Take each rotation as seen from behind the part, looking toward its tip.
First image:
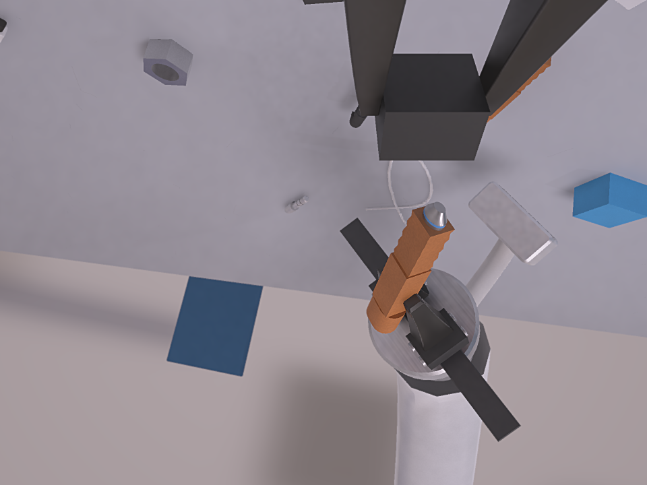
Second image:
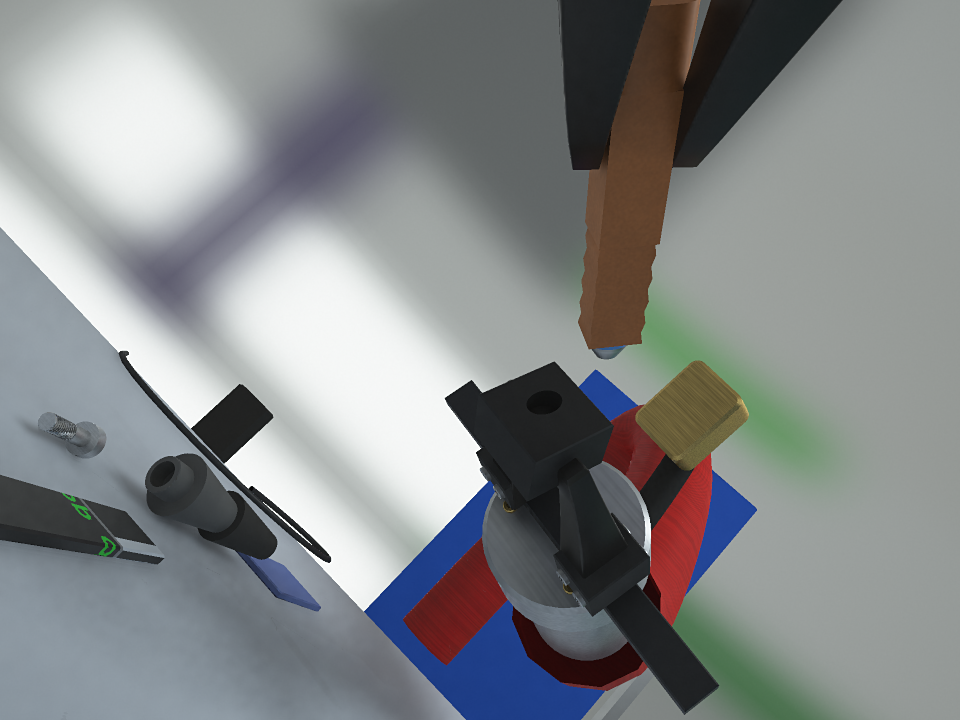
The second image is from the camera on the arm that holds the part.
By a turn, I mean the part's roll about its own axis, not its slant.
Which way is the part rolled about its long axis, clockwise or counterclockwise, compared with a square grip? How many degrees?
7° counterclockwise
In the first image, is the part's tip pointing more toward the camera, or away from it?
toward
